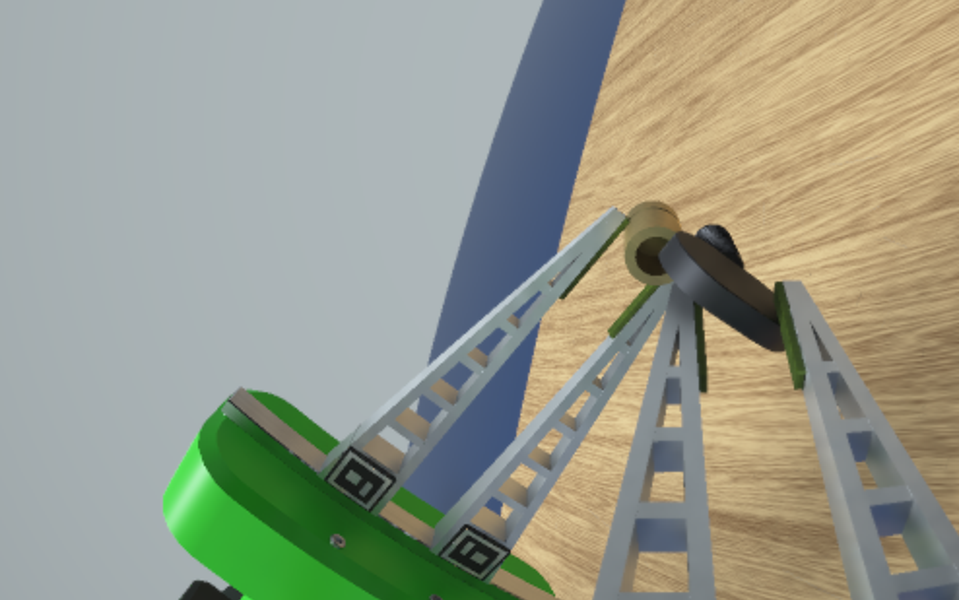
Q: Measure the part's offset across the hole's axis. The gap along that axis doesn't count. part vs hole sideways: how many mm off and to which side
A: 14.7 mm, right
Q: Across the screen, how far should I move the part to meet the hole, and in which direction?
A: 14.7 mm to the left
